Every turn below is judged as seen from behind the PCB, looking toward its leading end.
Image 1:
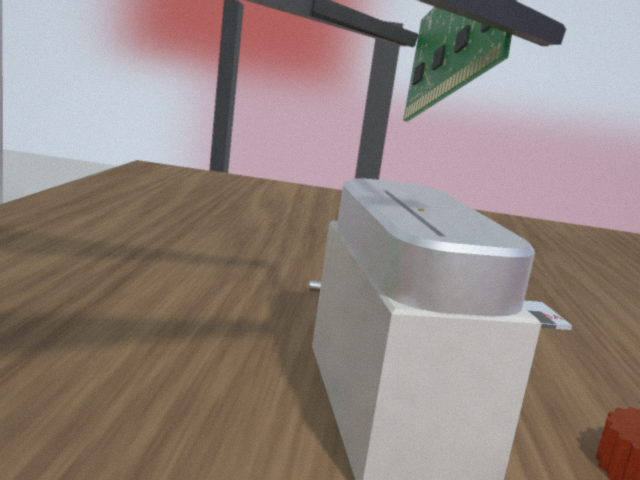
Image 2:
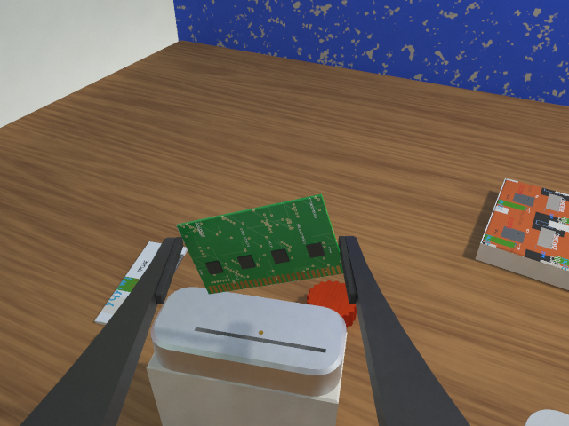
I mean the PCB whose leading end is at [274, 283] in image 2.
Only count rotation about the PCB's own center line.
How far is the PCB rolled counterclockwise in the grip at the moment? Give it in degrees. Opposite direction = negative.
-11
